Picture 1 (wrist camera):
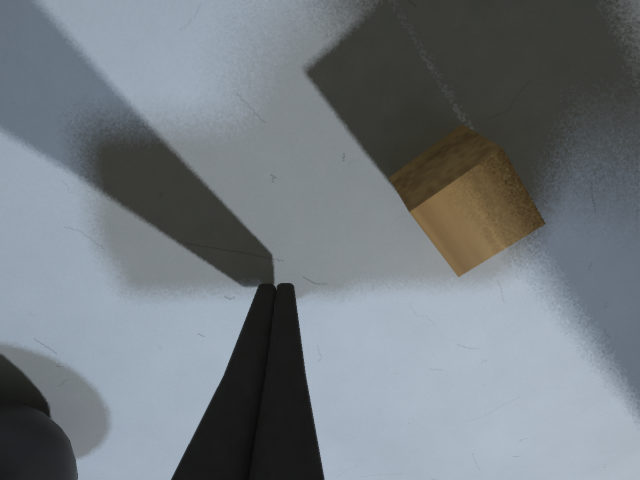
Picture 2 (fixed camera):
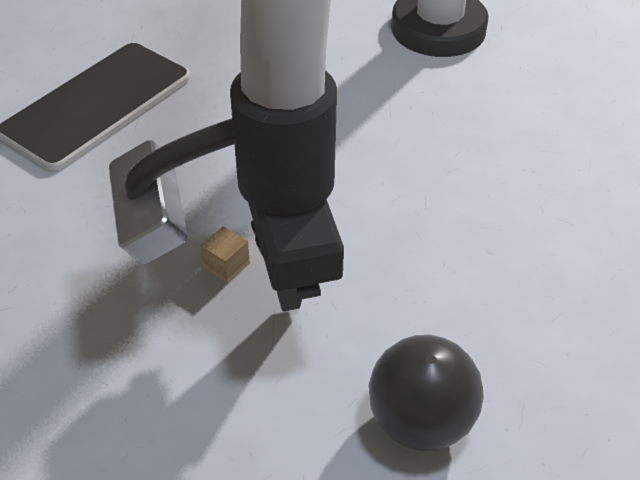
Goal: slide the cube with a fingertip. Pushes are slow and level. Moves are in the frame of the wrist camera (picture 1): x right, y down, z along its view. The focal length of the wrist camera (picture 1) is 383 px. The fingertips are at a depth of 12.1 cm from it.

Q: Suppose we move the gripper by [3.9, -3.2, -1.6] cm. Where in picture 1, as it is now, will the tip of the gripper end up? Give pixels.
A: [411, 191]

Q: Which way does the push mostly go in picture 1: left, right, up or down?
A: right

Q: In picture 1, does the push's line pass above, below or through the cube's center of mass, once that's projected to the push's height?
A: Above it

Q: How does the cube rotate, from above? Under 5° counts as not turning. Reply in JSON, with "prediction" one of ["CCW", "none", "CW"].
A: {"prediction": "CW"}
